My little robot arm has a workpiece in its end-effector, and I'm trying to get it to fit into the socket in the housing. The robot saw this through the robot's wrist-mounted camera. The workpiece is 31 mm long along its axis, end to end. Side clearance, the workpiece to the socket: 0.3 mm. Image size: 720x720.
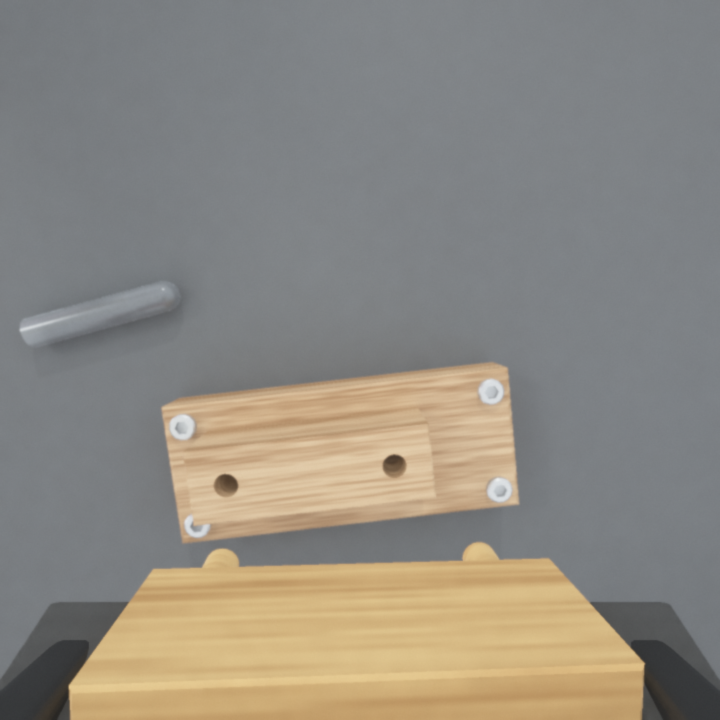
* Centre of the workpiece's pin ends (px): (352, 559)
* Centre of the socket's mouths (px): (310, 475)
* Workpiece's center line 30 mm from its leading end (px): (364, 717)
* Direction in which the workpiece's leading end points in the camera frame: [-0.05, -0.08, 1.00]
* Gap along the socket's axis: 38 mm
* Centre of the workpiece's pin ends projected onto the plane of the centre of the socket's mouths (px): (351, 475)

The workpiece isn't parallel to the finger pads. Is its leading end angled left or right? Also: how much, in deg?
Left, 3 degrees

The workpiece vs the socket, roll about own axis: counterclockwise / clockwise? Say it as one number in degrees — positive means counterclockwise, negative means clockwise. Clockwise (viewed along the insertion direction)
-6

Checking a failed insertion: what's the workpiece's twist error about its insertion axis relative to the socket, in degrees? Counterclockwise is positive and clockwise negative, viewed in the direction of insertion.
-6°

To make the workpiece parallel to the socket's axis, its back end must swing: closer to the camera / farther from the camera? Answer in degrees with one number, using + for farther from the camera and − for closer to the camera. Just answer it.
+2

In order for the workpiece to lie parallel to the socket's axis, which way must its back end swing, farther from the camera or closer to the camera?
Farther
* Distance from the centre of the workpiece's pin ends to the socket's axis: 9 mm
